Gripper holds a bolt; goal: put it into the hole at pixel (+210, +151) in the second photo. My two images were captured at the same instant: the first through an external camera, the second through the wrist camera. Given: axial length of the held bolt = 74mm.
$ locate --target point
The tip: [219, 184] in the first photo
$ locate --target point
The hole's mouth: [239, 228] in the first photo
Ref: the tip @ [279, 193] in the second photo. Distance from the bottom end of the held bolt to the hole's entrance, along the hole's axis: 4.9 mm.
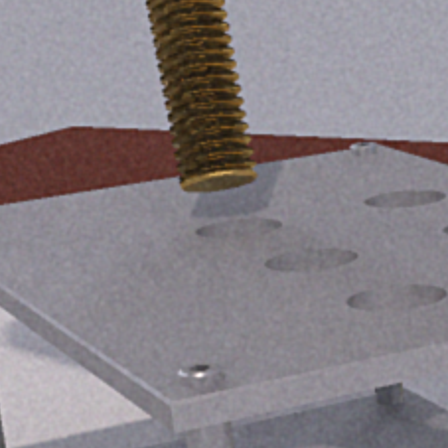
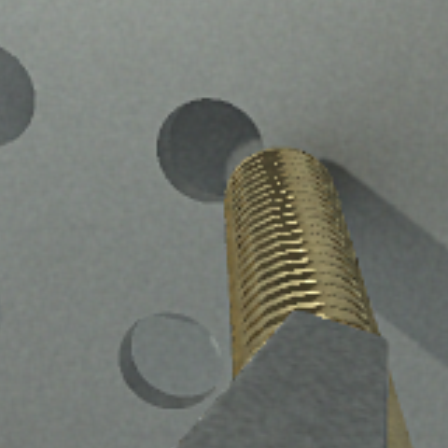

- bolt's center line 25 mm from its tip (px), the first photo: [188, 21]
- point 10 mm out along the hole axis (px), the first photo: [230, 160]
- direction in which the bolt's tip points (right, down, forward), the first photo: [0.19, 0.98, -0.03]
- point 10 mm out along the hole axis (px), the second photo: [176, 172]
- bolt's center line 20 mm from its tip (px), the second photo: [294, 277]
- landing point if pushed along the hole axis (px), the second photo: [291, 182]
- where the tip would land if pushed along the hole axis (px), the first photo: [223, 216]

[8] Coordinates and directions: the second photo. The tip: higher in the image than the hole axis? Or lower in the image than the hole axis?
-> lower

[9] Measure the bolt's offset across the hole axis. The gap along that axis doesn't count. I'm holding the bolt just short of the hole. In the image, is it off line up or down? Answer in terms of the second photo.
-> down

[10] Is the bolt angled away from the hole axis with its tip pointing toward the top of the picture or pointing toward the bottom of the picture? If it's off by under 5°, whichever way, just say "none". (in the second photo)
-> up

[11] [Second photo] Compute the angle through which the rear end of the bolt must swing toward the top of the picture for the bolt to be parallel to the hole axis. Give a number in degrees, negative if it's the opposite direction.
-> +9

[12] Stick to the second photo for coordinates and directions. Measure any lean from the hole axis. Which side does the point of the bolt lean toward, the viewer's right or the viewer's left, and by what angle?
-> The viewer's left, 20°

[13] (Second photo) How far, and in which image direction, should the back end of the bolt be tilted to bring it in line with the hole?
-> 20° to the left

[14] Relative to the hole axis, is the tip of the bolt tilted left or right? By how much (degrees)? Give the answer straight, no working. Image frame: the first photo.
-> right, 3°

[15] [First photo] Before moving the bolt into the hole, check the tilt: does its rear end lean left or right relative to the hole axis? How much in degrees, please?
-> left, 3°
